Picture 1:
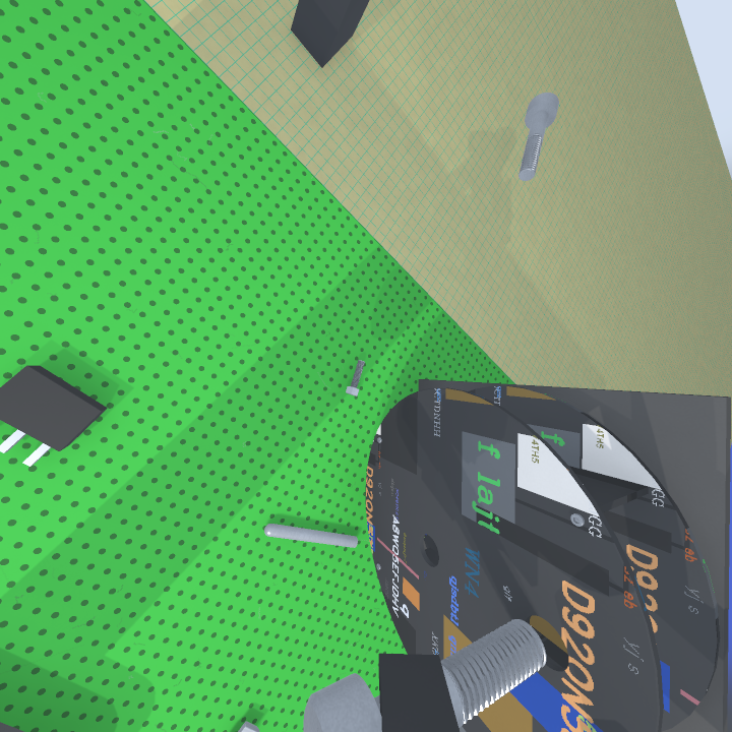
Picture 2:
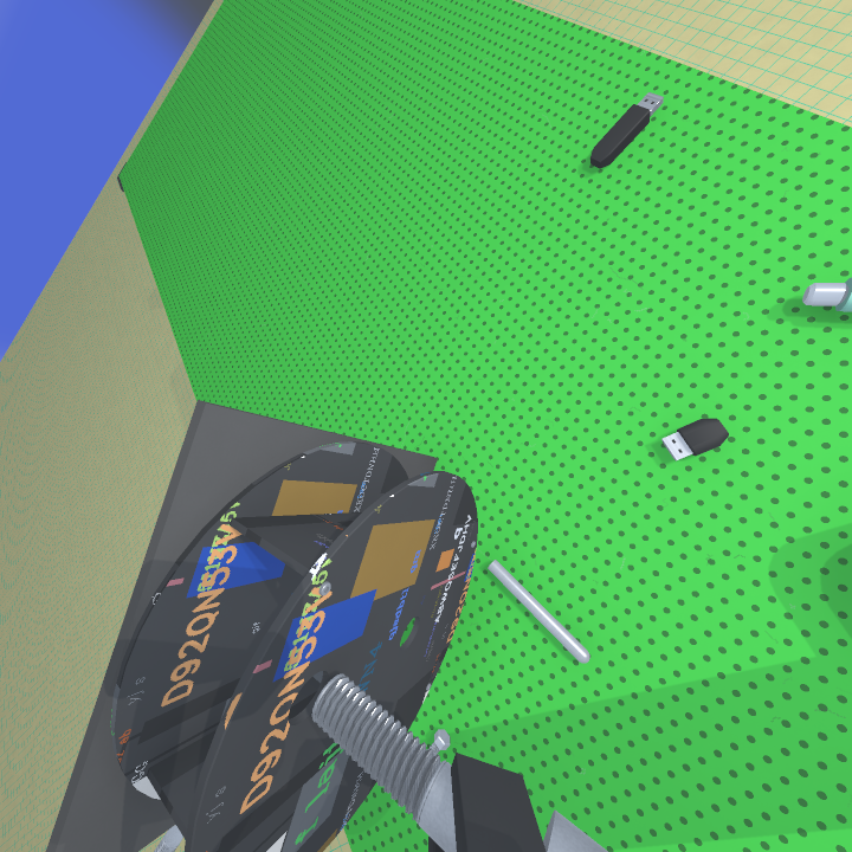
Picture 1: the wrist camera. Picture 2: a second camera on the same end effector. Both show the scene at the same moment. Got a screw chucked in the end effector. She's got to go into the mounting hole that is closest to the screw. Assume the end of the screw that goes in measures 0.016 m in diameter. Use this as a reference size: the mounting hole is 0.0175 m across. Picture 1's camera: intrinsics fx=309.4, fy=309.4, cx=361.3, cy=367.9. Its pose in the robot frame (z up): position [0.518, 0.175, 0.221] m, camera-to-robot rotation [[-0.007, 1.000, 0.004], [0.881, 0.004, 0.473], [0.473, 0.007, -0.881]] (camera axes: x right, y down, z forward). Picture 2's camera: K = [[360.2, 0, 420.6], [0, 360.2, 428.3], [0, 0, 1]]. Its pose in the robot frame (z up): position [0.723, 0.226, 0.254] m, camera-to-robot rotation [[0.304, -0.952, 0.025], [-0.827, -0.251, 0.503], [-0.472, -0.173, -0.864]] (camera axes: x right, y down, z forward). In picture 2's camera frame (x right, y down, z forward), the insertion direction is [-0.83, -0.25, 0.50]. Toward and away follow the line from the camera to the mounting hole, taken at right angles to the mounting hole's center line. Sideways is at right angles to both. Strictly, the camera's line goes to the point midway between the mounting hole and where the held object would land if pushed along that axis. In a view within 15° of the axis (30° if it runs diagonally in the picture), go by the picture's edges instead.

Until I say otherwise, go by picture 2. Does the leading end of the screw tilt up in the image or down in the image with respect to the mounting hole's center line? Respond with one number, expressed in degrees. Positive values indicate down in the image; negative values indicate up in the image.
-1

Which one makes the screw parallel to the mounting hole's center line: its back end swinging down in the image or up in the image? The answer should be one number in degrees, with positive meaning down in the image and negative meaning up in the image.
-1

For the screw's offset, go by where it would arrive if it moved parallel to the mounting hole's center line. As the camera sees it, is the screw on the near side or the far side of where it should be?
the far side

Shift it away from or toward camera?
Toward
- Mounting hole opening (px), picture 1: [545, 642]
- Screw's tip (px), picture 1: [528, 642]
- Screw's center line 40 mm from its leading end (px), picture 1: [454, 689]
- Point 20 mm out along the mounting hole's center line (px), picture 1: [512, 665]
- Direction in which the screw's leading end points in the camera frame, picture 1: [0.88, 0.02, 0.47]
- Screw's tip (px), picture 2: [328, 696]
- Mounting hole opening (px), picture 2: [309, 697]
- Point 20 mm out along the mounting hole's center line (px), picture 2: [352, 736]
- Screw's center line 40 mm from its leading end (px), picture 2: [423, 783]
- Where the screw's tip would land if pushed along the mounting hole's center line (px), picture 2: [319, 687]
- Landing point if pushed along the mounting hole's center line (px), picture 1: [535, 637]
